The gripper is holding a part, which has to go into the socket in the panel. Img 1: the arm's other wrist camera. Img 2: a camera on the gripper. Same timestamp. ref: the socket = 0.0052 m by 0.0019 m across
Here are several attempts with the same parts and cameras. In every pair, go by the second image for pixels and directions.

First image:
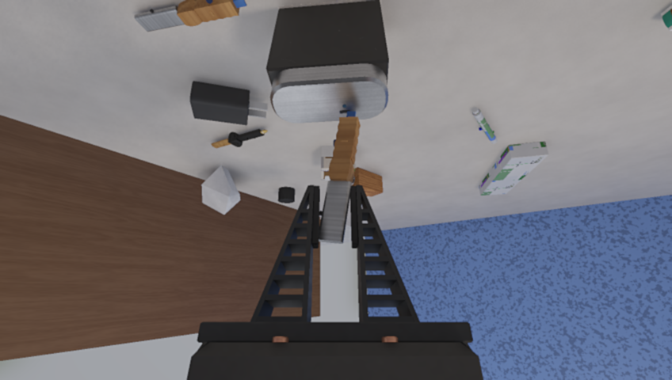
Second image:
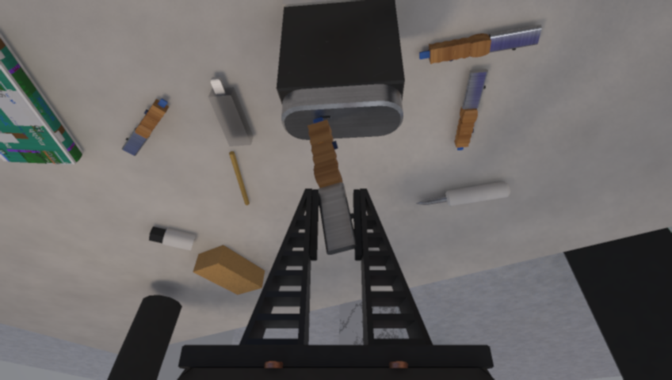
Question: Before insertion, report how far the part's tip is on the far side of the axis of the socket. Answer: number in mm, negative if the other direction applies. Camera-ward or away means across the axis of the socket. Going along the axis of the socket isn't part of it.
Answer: 0.7

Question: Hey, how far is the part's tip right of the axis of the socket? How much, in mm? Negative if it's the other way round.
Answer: -3.4

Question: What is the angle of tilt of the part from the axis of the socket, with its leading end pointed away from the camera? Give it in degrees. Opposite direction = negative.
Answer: 10
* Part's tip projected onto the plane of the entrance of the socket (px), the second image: [317, 118]
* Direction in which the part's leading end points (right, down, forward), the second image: [-0.16, -0.81, 0.57]

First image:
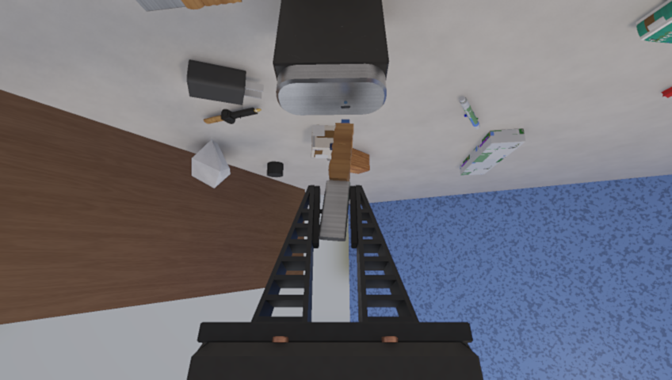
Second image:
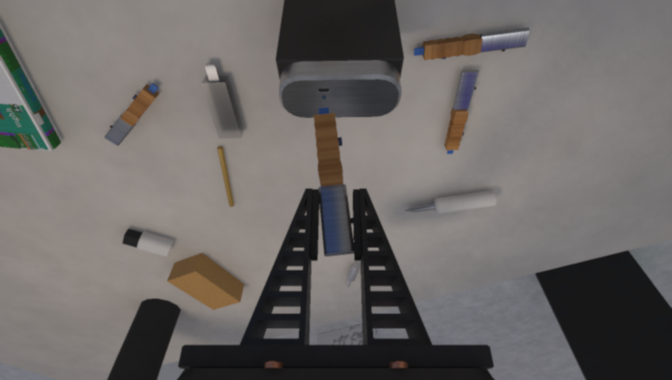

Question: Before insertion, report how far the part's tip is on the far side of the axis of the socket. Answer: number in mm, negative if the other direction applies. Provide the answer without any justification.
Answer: 1.6

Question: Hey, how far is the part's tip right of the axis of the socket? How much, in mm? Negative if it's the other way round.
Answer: 0.2

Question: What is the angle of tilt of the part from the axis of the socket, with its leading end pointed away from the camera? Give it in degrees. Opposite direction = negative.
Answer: -5
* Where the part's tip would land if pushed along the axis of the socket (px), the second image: [324, 93]
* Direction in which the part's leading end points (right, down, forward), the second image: [-0.10, -0.89, 0.44]
